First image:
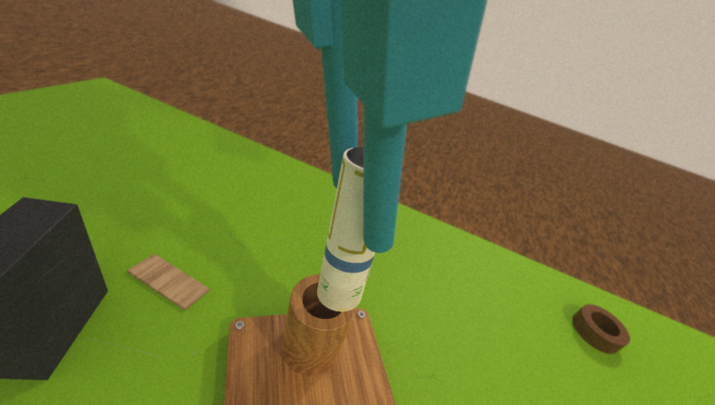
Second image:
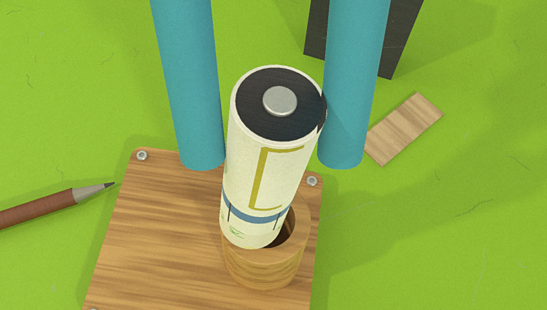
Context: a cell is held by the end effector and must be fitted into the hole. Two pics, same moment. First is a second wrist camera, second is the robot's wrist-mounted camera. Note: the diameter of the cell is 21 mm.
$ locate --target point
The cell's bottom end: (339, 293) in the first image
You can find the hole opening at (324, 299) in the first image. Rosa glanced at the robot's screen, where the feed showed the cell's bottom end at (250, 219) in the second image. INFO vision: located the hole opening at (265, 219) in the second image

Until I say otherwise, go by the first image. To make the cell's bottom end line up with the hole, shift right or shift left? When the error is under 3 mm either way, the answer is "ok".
Left
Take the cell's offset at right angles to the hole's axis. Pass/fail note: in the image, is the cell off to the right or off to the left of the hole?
Off to the right
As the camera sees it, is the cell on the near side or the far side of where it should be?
the near side
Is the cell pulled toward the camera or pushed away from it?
pulled
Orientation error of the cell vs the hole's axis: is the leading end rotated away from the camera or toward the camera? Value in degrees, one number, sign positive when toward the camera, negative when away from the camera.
4
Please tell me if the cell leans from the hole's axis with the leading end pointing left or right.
Right
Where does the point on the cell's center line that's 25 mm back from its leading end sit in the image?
(349, 253)
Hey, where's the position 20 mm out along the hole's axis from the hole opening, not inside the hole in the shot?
(331, 273)
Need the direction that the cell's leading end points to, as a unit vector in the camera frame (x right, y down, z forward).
[-0.21, 0.83, 0.52]
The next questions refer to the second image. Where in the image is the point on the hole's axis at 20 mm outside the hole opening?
(267, 197)
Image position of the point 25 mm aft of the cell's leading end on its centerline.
(258, 188)
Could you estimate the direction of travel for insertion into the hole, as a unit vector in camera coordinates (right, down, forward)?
[-0.04, 0.47, 0.88]
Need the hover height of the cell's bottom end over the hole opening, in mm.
10 mm
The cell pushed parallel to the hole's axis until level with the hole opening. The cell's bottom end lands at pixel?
(250, 229)
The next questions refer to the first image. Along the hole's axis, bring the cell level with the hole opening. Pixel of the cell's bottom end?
(334, 306)
